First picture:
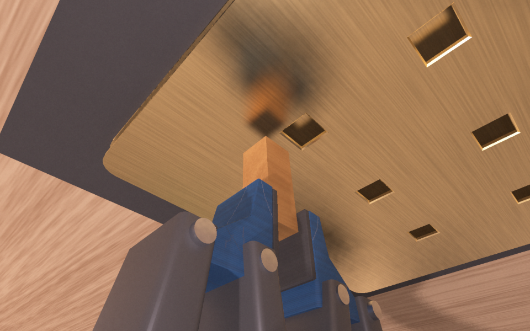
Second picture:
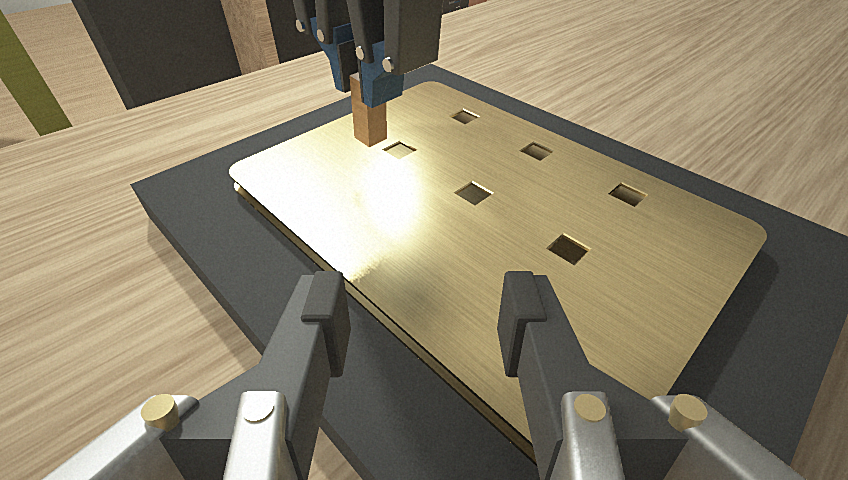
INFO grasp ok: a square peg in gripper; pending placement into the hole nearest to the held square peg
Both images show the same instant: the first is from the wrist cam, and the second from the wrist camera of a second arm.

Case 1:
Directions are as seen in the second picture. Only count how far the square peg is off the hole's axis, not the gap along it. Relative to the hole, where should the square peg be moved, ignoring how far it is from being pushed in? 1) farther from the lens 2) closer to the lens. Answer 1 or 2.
1
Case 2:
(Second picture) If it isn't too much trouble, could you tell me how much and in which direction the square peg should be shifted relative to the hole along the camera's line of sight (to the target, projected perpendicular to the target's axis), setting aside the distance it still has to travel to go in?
0.9 mm away from the camera
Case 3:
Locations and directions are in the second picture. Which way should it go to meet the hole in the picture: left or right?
Right
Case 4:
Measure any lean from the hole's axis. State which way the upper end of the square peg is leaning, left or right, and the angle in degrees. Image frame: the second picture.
Right, 2 degrees
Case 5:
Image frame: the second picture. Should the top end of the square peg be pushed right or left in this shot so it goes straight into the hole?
Left.
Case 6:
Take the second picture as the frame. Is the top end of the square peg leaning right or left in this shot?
Right.
